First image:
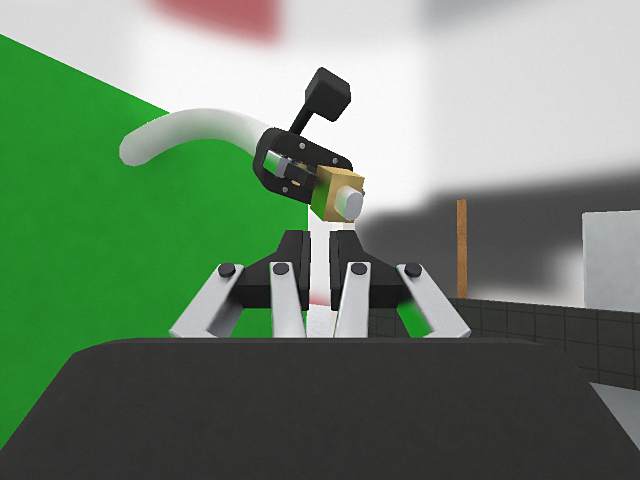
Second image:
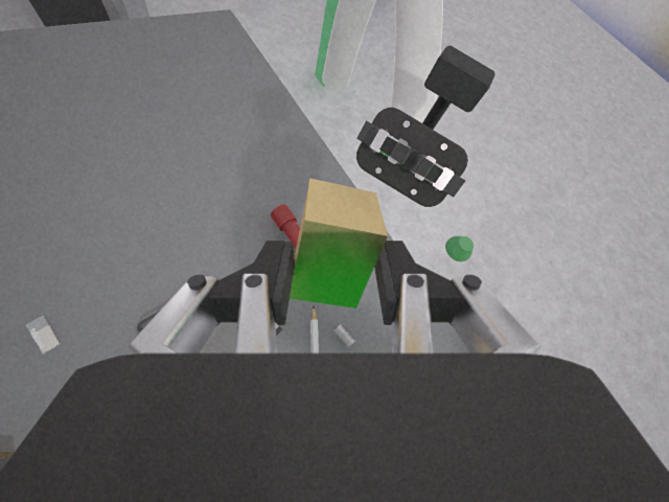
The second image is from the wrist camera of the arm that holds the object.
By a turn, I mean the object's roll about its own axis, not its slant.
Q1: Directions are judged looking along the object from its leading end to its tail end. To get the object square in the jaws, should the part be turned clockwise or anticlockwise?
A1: clockwise
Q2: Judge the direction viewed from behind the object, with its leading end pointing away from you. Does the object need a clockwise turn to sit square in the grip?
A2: no
